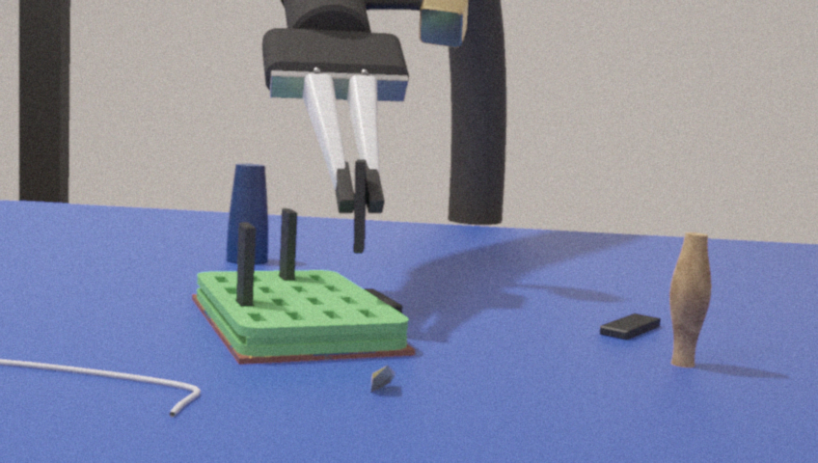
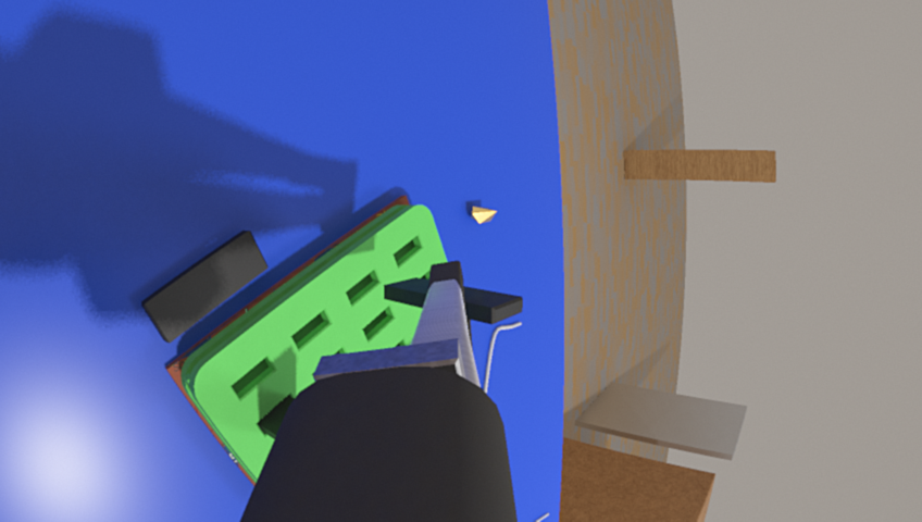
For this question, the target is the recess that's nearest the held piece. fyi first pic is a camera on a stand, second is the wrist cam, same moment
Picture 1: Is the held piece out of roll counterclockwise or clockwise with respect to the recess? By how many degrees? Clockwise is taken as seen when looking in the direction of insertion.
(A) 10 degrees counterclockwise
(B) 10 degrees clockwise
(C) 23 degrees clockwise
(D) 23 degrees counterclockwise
C
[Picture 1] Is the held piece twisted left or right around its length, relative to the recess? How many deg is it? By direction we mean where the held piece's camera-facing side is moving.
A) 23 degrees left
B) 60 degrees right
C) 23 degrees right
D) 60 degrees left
A
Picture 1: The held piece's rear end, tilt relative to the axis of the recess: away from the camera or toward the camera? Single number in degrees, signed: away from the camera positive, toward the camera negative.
1
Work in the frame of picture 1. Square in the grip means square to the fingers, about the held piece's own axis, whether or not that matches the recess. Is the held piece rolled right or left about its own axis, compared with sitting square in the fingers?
left
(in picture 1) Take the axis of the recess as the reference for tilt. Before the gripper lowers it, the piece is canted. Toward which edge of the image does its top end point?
Left
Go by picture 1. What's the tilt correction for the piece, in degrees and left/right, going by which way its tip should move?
2° left
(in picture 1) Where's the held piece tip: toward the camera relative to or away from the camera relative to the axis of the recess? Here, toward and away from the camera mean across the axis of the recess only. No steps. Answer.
away
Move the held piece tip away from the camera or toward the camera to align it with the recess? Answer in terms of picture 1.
toward
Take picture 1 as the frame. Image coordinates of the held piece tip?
(359, 251)
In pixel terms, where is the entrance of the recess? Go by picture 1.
(349, 299)
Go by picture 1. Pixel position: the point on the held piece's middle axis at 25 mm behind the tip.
(360, 212)
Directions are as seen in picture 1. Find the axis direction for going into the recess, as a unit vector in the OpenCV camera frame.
[-0.06, 0.99, 0.14]
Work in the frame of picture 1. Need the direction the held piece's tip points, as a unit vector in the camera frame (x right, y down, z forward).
[-0.03, 0.99, 0.12]
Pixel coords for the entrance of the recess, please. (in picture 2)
(363, 287)
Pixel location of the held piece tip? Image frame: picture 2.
(398, 287)
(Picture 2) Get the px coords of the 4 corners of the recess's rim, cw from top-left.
(346, 292), (375, 269), (380, 282), (352, 305)
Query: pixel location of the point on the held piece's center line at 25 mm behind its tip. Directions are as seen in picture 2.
(442, 296)
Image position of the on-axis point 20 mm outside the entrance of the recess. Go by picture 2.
(392, 291)
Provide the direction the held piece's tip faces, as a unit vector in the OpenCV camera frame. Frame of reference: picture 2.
[-0.76, -0.12, 0.64]
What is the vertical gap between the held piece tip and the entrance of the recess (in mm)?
30.0 mm
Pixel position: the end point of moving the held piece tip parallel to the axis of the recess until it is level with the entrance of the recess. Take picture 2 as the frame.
(355, 280)
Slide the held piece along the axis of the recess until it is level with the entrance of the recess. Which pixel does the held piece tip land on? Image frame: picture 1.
(356, 298)
